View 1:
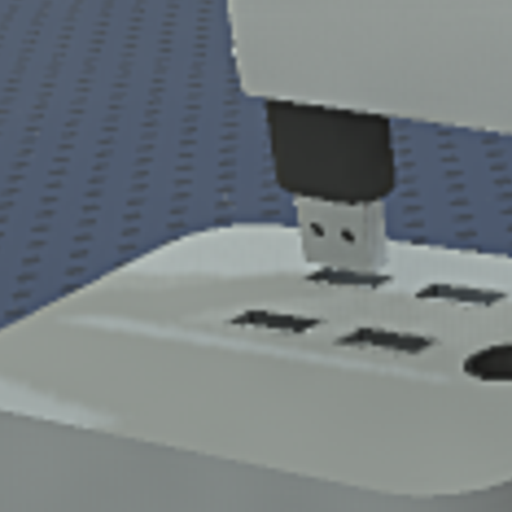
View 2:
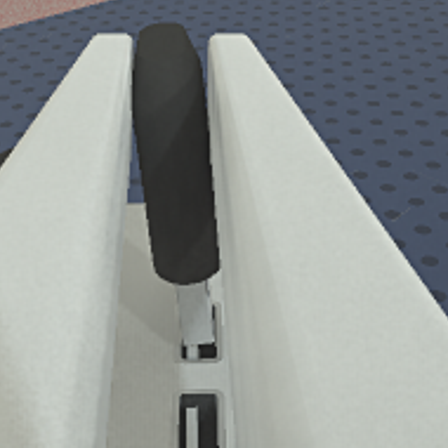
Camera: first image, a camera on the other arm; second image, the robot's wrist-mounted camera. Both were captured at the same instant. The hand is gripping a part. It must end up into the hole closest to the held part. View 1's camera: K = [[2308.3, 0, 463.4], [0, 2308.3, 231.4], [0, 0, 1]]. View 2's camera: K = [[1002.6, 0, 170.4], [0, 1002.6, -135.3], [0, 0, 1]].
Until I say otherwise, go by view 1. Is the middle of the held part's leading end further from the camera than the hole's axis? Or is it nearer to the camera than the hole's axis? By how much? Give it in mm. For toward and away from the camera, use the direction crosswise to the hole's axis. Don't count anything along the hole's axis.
nearer, 0.2 mm

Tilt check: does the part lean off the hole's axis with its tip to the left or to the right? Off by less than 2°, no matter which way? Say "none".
none

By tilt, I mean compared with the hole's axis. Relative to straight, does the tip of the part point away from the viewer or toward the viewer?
away

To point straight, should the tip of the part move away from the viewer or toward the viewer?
toward

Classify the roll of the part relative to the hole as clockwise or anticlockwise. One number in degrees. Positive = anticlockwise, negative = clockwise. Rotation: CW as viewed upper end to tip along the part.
2
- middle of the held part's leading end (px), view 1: (346, 262)
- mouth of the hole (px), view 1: (348, 278)
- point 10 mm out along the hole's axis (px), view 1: (338, 212)
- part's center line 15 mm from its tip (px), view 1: (334, 166)
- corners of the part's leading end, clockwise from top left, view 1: (303, 261), (321, 248), (390, 262), (372, 276)
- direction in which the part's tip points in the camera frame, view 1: [0.09, 0.89, 0.44]
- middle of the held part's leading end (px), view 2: (197, 316)
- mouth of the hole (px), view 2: (198, 330)
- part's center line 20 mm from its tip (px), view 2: (181, 196)
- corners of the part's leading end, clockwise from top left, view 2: (181, 290), (210, 287), (214, 343), (182, 347)
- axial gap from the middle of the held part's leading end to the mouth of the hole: 2.5 mm
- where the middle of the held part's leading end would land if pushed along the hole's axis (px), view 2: (197, 331)
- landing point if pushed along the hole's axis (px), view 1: (349, 278)

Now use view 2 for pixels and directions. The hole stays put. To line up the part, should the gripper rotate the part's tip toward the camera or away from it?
Rotate the tip 4° toward the camera.

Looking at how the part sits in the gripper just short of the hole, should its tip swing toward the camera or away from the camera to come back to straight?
Its tip should swing 4° toward the camera.
